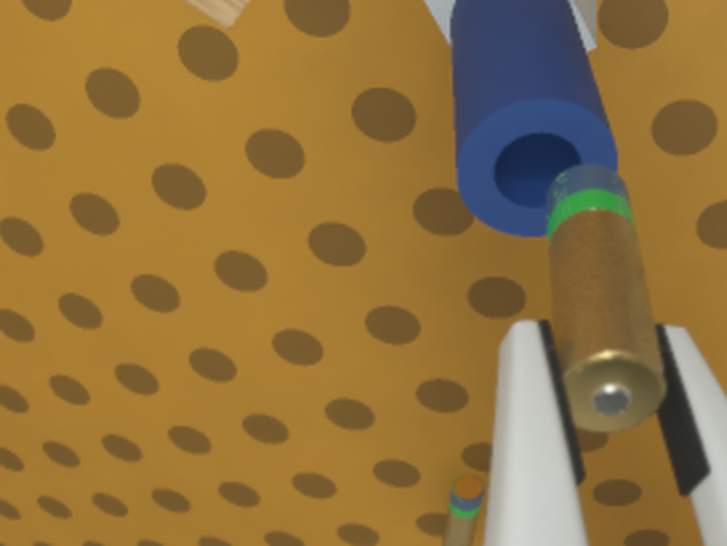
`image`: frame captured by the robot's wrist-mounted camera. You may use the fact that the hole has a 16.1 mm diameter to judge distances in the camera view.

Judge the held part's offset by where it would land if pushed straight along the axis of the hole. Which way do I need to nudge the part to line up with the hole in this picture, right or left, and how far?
Left, 7.5 mm

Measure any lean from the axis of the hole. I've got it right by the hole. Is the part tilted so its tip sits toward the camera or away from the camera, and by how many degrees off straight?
Tip away from the camera, 4°

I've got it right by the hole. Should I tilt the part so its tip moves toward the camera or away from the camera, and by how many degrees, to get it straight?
Tip toward the camera, 4°

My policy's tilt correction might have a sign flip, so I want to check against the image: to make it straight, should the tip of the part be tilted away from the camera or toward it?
The tip should be tilted toward the camera.

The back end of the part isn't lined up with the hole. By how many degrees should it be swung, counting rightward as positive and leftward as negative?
+3°
